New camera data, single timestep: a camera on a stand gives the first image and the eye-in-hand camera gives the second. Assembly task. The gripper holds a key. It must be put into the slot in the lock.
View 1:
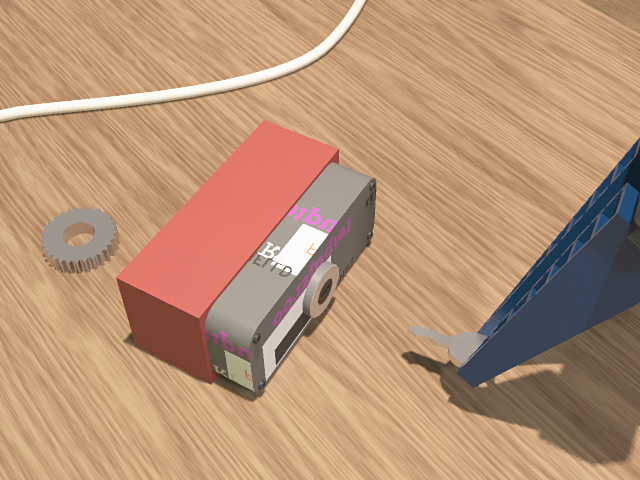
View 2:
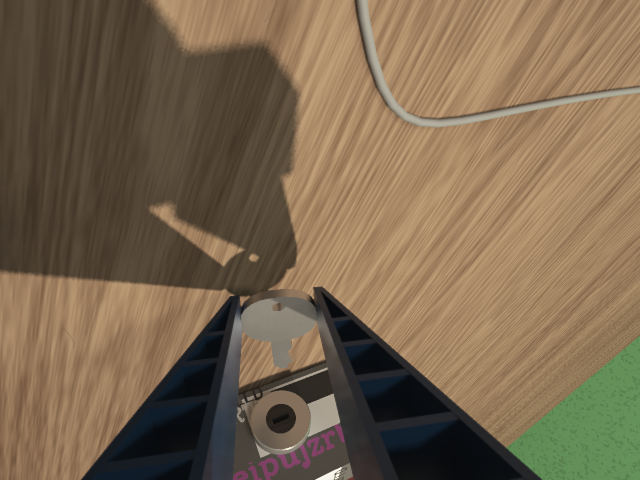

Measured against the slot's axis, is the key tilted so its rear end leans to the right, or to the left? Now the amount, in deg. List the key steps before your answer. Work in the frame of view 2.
Leading end at x=283, y=365
30 mm back along its center line: x=279, y=318
If it were straight, that would be at x=286, y=313
The difference has a component of 7.0 px to the left
At about 3.2 px/mm, that's 7.0 / 3.2 = 2.2 mm
Its rear end leans asin(2.2 / 30) = 4° that way, so its leading end points to the right
Final answer: 4° left

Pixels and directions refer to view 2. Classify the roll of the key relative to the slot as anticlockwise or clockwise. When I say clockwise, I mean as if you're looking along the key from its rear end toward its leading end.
clockwise

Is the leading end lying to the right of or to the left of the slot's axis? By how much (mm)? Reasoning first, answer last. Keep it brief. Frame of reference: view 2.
Leading end at x=283, y=365, slot at x=281, y=418
Gap along the axis ≈ 41.9 mm
Pushed straight in, it lands at x=281, y=418
Its miss has a component of 0.0 px to the right
Scale that way ≈ 2.31 px/mm
Offset = 0.0 / 2.31 = 0.0 mm
Final answer: 0.0 mm

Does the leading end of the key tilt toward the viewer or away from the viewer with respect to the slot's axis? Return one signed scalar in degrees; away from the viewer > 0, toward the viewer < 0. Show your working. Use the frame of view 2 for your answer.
If it were straight, the key would be seen about 31° from end-on
It's seen about 28° from end-on
Its rear end leans 31 - 28 = 3° toward the viewer, so its leading end points away from the viewer
Final answer: 3
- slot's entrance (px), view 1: x=325, y=291
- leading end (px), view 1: x=408, y=329
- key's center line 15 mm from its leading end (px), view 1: x=440, y=340
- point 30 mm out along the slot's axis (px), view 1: x=384, y=318
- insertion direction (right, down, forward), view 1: [-0.87, -0.37, 0.34]
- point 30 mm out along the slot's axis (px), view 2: x=282, y=382
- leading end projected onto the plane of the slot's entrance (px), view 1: x=325, y=291

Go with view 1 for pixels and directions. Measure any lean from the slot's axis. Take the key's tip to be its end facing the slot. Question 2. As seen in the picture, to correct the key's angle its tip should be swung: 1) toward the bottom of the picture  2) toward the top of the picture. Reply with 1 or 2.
2

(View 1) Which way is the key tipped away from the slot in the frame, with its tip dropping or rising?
dropping
